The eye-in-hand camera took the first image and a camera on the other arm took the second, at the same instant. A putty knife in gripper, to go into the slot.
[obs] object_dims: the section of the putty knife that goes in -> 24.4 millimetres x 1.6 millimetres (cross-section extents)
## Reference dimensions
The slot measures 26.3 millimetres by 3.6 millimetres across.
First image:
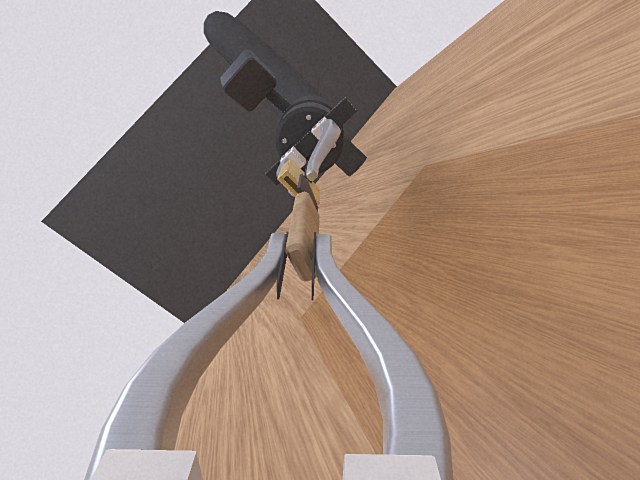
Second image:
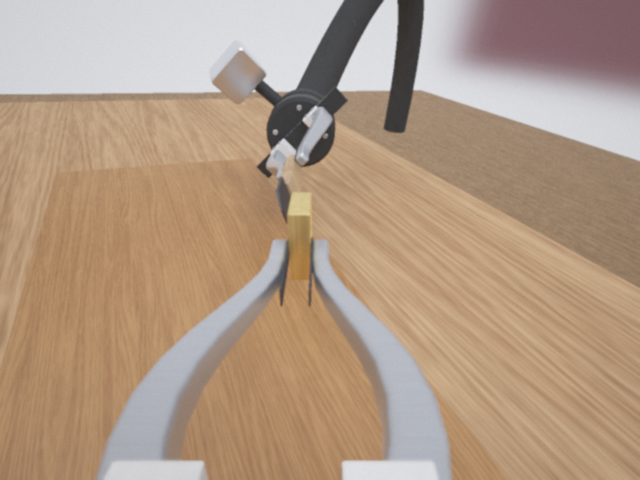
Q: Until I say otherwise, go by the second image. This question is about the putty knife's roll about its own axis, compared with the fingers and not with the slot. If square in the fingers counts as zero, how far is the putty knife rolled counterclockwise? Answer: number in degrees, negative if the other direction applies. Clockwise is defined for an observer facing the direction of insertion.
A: 24

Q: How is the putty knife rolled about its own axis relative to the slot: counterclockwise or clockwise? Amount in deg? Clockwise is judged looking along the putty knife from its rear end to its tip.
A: 19 degrees clockwise

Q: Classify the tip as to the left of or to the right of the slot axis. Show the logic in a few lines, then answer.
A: Tip at (284, 217), slot at (302, 222)
Gap along the axis ≈ 8.4 mm
Pushed straight in, it lands at (282, 223)
Its miss has a component of 19.2 px left
Scale that way ≈ 2.01 px/mm
Offset = 19.2 / 2.01 = 9.6 mm
So: Left

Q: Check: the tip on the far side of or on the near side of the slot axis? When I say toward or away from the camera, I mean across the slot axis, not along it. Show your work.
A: The second image: tip at (284, 217), slot at (302, 222)
The first image: tip at (309, 186), slot at (298, 191)
Let g be the gap along the axis, d the offset away from the second image's camera, and s the offset to the right in the second image
s ≈ -9.6 mm
In the second image it looks 2.0 mm out along the axis: 0.42 g - 0.91 d - 0.06 s = 2.0
In the first image it looks -4.0 mm out along the axis: 0.36 g + 0.41 d + 0.84 s = -4.0
Solving: g = 8.6 mm, d = 2.4 mm
So: Far side
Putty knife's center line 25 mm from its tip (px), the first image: (308, 201)
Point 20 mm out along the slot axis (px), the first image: (297, 202)
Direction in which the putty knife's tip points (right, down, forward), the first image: [0.01, -0.47, 0.88]
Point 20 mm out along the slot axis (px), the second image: (303, 207)
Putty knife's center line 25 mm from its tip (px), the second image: (288, 199)
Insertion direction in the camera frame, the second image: [0.00, 0.46, -0.89]
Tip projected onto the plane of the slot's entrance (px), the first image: (310, 182)

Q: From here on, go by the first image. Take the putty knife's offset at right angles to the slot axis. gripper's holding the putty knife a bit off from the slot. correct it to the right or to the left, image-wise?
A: to the left

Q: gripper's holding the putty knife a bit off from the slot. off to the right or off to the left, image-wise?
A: to the right

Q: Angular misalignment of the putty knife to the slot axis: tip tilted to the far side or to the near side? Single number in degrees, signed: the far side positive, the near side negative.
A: 0
